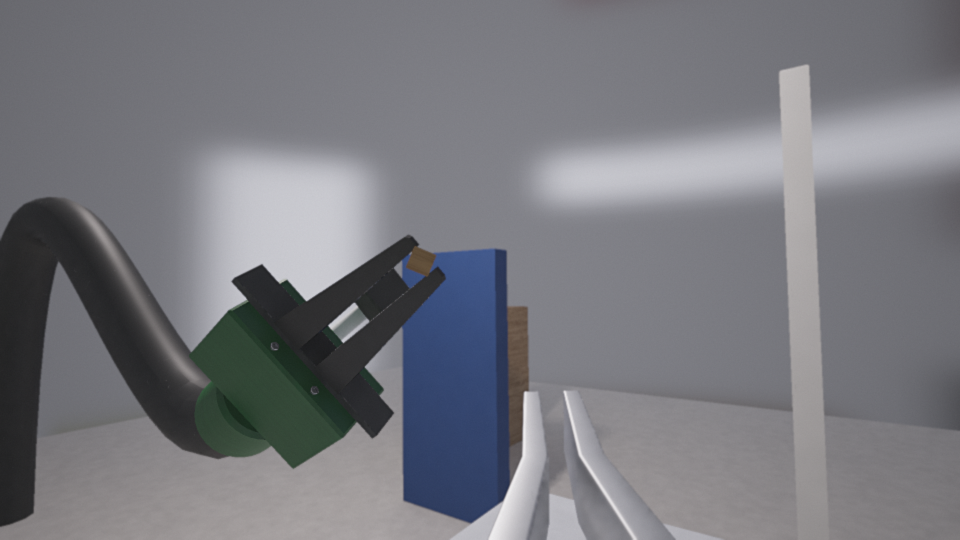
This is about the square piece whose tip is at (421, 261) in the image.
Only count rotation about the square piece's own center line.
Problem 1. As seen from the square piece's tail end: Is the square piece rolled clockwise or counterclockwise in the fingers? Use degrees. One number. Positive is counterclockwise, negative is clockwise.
-27
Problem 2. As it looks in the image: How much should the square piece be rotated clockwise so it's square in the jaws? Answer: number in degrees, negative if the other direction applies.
27
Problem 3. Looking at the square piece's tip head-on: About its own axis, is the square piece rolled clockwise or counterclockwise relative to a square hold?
counterclockwise
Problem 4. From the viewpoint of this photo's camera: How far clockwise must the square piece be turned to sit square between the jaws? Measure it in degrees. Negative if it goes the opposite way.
27
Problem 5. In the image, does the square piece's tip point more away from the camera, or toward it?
toward
